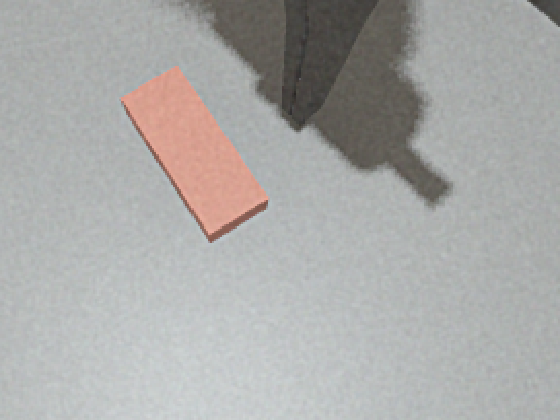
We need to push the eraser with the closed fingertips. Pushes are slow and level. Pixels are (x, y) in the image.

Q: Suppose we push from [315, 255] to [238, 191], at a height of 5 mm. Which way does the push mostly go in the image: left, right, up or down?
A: left

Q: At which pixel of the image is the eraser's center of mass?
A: [193, 153]

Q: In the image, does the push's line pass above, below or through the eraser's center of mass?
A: Through it

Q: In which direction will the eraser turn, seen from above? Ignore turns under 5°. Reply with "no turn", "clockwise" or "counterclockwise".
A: no turn
